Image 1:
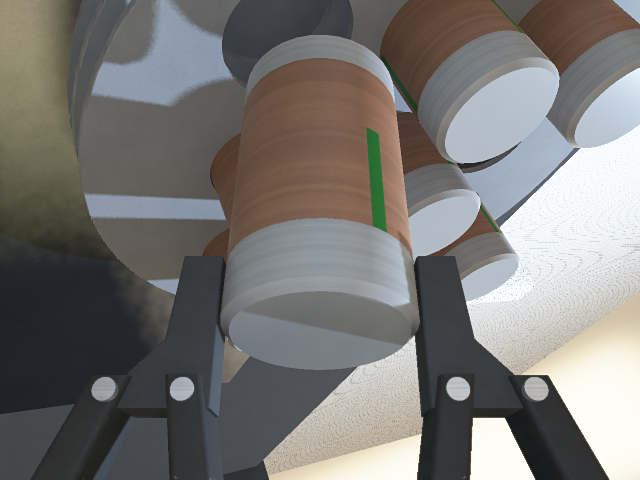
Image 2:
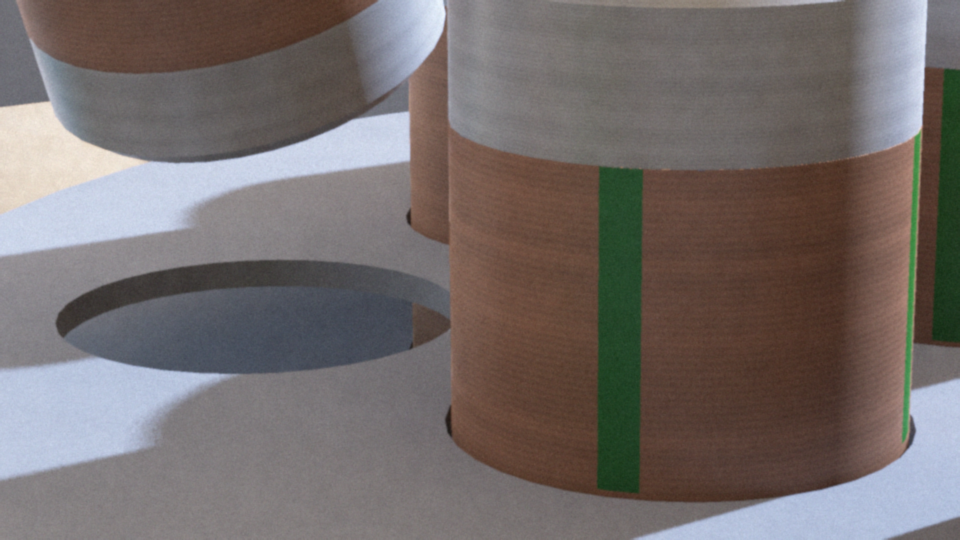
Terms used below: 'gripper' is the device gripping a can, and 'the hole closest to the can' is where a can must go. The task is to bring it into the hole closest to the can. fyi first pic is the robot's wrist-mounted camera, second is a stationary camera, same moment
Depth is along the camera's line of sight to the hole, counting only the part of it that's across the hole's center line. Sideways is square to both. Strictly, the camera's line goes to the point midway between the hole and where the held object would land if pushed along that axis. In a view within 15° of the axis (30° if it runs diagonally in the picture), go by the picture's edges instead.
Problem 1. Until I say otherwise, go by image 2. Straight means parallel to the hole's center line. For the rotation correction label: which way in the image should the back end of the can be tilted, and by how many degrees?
Right, 11.9°
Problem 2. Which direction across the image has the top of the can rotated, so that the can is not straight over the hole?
Left
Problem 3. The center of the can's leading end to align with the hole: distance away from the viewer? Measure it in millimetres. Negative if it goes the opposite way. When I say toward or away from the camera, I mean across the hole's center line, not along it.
0
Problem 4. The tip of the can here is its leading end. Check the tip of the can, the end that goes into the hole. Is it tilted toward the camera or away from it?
Away from it
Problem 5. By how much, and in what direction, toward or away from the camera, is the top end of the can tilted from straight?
17.0° toward the camera
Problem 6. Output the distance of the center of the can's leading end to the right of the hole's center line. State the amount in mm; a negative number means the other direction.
0
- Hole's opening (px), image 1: (289, 39)
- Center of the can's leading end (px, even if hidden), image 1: (320, 94)
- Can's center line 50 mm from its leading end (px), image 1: (320, 231)
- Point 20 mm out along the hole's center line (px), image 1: (310, 78)
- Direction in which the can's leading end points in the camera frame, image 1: [0.00, -0.82, 0.57]
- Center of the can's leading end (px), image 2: (251, 65)
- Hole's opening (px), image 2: (259, 312)
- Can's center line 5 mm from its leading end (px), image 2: (240, 24)
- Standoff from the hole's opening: 28 mm
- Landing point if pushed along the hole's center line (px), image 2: (260, 311)
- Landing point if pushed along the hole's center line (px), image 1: (289, 39)
